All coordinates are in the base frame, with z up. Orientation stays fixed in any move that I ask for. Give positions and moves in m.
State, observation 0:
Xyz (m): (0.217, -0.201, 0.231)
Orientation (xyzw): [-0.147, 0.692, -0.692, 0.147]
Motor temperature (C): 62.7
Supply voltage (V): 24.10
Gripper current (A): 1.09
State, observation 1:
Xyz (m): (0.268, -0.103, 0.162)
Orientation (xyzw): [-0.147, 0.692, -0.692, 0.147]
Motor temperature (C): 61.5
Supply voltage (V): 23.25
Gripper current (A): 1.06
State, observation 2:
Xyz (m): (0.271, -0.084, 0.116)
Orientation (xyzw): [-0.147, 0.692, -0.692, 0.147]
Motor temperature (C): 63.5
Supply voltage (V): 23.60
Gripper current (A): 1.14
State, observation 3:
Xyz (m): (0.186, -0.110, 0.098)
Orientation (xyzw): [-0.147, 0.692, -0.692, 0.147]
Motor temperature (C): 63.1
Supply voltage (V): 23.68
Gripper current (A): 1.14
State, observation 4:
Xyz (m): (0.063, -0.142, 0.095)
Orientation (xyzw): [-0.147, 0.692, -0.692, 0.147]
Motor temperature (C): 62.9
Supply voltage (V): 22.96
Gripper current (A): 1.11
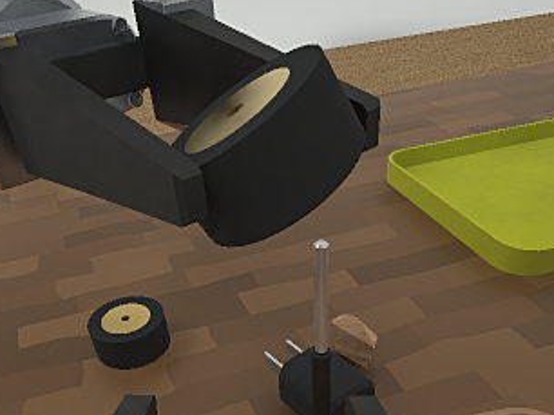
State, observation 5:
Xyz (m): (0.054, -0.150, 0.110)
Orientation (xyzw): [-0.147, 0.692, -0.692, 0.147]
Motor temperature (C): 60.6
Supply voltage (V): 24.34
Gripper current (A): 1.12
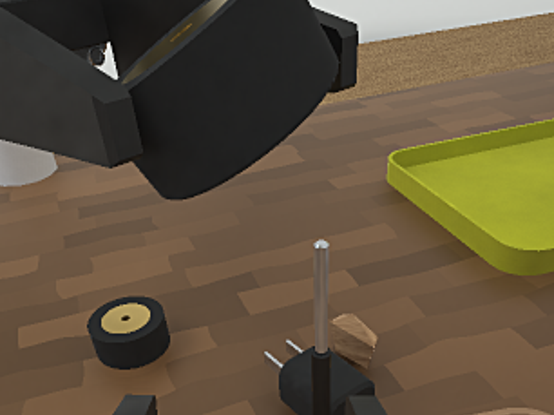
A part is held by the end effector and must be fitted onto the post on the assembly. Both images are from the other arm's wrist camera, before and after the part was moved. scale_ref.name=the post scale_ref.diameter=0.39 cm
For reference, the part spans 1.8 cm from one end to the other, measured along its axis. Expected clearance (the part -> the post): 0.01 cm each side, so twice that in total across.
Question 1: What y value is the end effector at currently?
-0.150
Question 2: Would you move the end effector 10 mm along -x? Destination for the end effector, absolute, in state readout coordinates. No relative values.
(0.044, -0.150, 0.110)
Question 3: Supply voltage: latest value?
24.34 V
